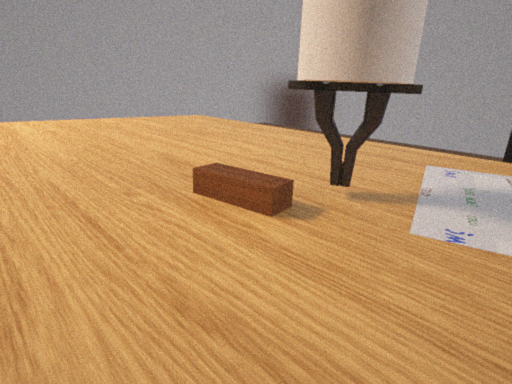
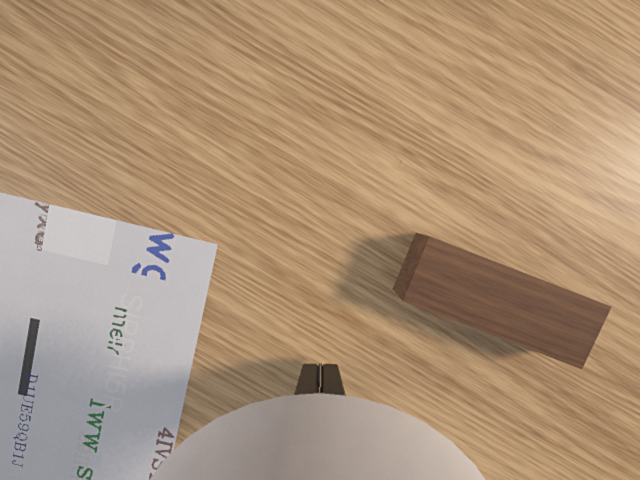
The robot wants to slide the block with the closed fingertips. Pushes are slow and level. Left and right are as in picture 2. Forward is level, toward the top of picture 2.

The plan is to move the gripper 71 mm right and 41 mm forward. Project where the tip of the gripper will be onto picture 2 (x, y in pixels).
[503, 289]

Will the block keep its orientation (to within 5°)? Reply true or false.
false
